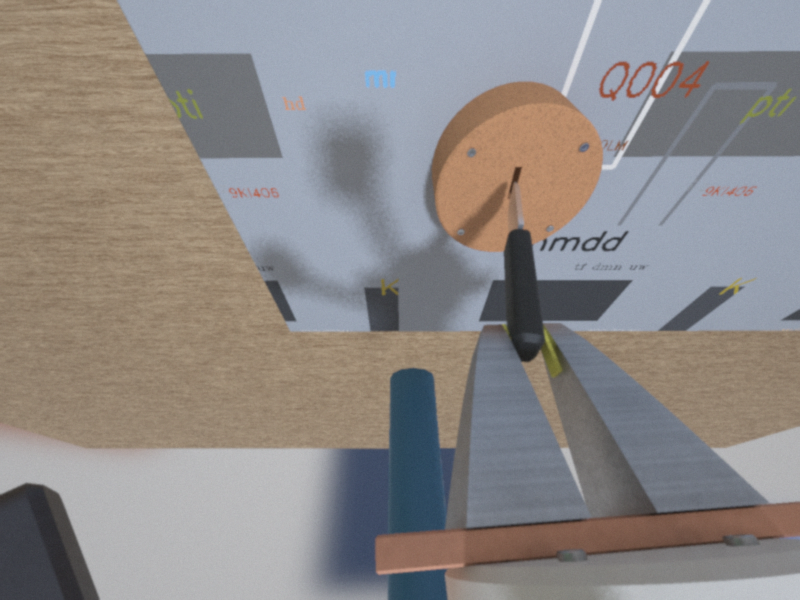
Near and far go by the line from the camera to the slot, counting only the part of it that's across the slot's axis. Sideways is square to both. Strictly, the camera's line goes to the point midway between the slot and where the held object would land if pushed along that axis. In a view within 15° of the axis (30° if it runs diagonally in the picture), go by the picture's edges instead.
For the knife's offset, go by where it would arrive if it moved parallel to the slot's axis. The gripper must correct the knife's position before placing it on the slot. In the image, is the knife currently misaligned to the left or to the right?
To the left

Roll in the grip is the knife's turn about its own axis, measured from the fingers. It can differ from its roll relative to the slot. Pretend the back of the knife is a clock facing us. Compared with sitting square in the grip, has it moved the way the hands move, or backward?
It has moved backward, 6°.

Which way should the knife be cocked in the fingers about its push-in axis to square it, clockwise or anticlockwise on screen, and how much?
clockwise, 6°

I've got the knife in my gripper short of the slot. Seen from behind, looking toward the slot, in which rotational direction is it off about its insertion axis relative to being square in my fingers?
Counter-clockwise

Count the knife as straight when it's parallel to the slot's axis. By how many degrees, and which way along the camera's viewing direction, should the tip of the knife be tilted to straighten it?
8° toward the camera

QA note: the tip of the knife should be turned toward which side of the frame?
Left

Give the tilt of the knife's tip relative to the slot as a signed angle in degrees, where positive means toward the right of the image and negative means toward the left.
+8°

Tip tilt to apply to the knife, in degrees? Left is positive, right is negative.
+8°
